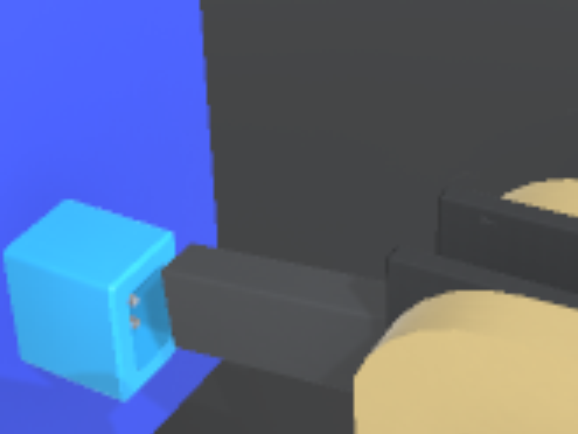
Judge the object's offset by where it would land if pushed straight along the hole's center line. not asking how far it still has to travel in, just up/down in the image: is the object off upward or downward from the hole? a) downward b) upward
b

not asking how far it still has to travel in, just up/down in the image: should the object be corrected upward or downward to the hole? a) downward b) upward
a

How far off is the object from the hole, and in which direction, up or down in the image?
3 mm up

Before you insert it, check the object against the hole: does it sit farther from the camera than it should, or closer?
Closer

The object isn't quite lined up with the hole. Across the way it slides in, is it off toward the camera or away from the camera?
toward

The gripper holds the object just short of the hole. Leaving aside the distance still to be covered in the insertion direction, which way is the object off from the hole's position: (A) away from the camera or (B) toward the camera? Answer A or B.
B

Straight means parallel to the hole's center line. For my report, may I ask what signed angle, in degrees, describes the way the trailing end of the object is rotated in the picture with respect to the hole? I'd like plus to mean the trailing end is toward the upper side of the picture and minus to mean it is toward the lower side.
+5°

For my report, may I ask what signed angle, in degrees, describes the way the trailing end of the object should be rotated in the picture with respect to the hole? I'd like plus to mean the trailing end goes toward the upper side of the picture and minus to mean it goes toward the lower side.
-5°

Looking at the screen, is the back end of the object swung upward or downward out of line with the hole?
upward

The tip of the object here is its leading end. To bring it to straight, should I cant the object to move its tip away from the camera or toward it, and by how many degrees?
Tip toward the camera, 3°

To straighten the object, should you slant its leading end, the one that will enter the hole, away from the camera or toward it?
toward

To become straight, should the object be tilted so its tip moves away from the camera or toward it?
It should be tilted so its tip moves toward the camera.
